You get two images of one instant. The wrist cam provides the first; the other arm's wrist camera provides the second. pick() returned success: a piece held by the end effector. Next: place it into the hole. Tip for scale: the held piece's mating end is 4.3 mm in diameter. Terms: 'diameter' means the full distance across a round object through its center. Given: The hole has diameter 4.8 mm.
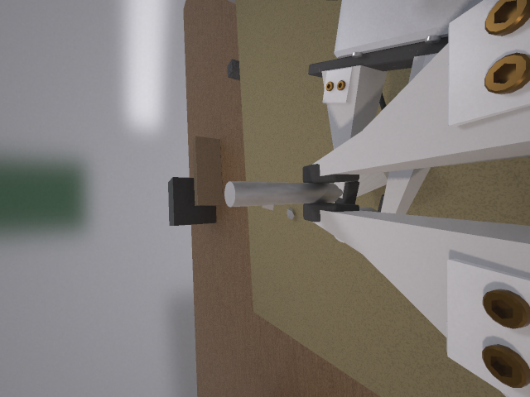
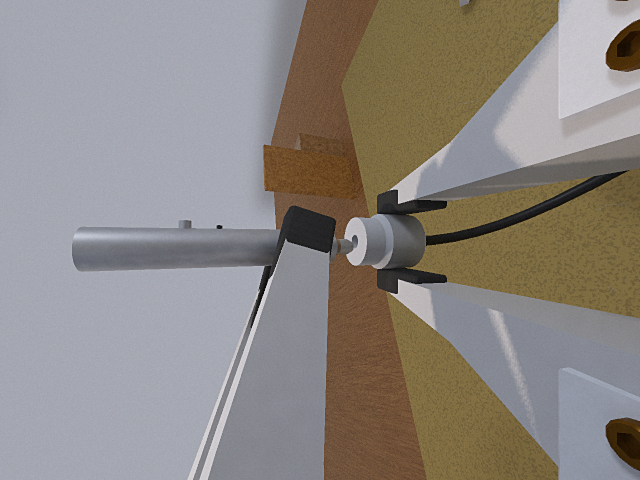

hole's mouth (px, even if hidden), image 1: (343, 227)
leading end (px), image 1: (340, 192)
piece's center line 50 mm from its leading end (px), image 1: (253, 193)
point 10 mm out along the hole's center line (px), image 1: (330, 228)
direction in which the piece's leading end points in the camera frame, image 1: [0.83, -0.02, 0.55]
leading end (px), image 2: (351, 246)
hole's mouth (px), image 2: (354, 241)
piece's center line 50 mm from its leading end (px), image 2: (139, 248)
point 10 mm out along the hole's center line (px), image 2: (328, 241)
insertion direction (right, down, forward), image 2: [0.94, 0.00, 0.35]
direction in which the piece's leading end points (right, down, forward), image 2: [0.94, 0.00, 0.35]
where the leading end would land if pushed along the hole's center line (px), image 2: (387, 246)
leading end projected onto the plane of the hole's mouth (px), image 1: (355, 192)
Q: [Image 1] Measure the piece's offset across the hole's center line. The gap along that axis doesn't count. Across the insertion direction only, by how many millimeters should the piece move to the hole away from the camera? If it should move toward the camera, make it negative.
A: +10 mm
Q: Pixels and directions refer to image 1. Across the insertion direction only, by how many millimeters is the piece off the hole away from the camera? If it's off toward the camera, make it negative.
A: -10 mm
